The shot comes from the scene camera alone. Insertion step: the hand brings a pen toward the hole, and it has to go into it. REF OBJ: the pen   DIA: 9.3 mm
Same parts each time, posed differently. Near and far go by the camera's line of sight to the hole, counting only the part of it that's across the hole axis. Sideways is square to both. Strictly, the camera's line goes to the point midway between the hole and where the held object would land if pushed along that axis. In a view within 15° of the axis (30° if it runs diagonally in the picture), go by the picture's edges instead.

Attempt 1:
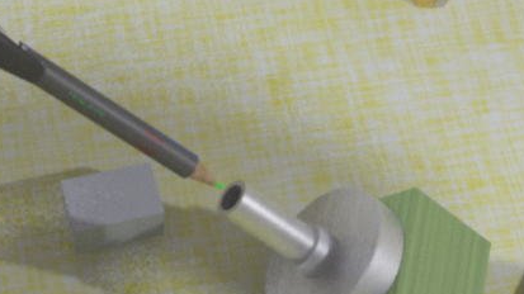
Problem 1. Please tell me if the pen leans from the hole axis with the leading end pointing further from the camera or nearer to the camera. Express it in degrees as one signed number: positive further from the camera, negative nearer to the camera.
2

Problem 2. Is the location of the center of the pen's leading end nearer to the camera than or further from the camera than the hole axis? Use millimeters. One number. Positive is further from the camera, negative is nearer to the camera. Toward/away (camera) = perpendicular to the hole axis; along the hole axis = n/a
-17
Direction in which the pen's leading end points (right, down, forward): [0.73, 0.43, 0.54]

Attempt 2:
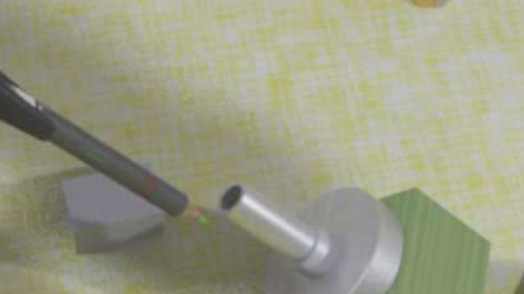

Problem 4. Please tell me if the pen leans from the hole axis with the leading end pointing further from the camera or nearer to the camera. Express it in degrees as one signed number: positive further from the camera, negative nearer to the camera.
13

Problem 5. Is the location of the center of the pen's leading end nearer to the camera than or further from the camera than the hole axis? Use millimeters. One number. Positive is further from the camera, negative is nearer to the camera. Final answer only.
1
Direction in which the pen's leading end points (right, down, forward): [0.63, 0.36, 0.69]

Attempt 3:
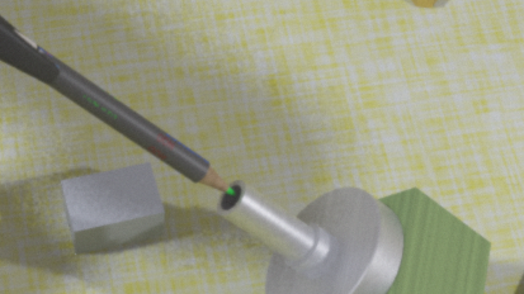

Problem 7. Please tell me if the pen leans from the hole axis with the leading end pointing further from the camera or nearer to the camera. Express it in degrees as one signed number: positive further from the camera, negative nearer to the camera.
-4

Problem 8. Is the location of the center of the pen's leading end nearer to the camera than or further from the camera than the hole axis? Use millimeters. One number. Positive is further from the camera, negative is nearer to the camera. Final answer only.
-1
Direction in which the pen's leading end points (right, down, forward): [0.75, 0.48, 0.45]

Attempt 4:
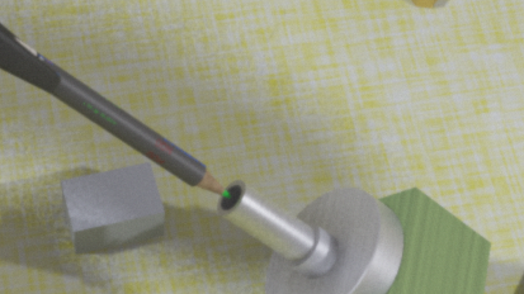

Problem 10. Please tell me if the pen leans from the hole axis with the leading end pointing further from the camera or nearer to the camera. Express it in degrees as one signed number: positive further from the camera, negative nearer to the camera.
0

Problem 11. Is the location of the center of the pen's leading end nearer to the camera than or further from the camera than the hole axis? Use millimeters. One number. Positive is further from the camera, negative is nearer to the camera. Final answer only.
0
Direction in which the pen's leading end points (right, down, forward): [0.73, 0.45, 0.51]

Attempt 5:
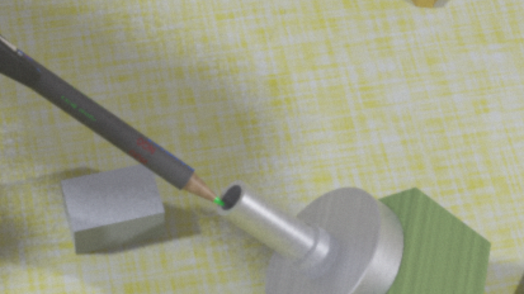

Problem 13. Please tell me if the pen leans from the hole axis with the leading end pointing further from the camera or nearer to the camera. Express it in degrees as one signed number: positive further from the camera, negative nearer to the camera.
-21

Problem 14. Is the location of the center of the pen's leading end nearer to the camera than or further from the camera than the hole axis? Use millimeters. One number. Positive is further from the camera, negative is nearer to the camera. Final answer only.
1
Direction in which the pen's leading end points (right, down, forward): [0.82, 0.55, 0.18]

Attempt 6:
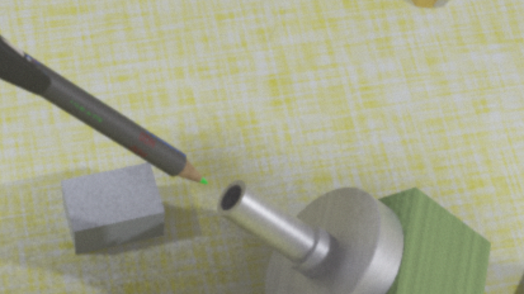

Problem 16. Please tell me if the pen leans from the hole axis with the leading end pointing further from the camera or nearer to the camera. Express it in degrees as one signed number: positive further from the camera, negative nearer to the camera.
11

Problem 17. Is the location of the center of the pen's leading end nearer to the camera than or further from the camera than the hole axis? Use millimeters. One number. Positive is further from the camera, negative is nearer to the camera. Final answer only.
-4
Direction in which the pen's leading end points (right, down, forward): [0.66, 0.37, 0.66]

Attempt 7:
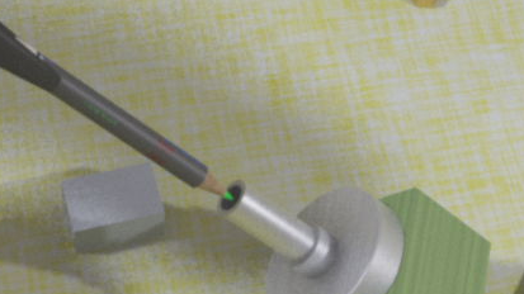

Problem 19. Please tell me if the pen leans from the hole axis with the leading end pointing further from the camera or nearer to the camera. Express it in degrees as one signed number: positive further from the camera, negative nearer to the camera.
0

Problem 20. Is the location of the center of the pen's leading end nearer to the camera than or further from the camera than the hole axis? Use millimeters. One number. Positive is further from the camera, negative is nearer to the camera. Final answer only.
-4
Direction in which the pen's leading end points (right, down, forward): [0.73, 0.46, 0.51]

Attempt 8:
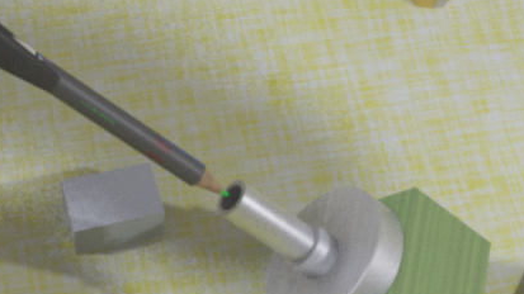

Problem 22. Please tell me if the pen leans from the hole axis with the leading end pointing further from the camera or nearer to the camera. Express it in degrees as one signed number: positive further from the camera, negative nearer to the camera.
0

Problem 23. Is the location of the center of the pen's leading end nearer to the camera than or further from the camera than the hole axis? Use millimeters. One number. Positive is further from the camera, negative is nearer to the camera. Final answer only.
0
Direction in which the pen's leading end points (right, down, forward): [0.73, 0.45, 0.51]
